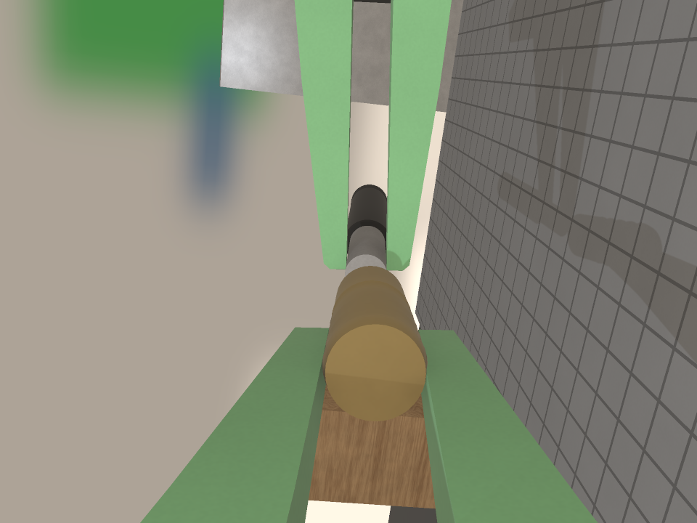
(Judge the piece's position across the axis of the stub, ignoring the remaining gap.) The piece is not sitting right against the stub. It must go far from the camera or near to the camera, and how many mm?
Near to the camera, by 1 mm.
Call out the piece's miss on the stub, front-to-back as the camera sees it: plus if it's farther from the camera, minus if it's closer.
+1 mm
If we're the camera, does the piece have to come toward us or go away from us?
toward us
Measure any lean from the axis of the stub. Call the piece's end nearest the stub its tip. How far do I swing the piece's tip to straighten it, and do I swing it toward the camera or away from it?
8.2°, toward the camera
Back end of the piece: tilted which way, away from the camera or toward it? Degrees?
Toward the camera, 8.2°
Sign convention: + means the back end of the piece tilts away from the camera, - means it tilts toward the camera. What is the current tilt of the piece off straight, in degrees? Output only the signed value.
-8.2
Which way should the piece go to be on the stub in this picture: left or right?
left
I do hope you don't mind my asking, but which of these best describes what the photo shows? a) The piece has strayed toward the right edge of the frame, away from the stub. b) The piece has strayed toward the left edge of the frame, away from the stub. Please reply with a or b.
a
